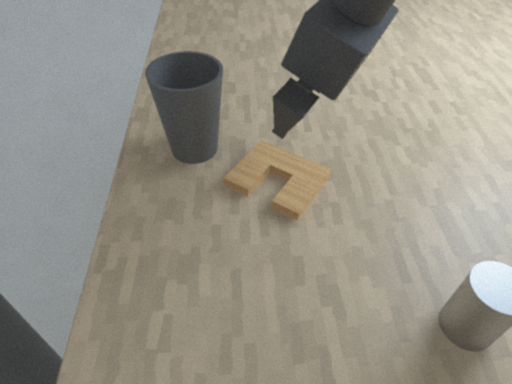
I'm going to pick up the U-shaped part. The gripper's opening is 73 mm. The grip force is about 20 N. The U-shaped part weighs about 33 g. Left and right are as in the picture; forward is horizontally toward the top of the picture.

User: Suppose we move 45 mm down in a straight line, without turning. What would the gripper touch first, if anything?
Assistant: Nothing
